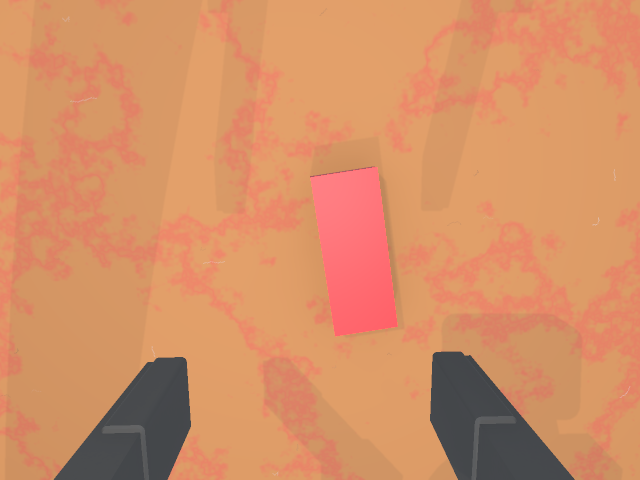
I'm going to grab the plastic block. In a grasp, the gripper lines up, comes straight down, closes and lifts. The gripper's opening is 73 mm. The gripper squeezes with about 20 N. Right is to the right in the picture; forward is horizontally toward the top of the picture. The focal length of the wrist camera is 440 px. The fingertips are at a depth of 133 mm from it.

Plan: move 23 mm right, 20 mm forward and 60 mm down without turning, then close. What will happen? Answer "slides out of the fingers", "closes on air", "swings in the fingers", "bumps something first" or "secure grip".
secure grip

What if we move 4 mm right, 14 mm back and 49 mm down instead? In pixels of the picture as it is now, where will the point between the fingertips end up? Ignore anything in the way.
[318, 362]

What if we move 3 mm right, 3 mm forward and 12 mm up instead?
[321, 403]

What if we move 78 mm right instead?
[565, 386]
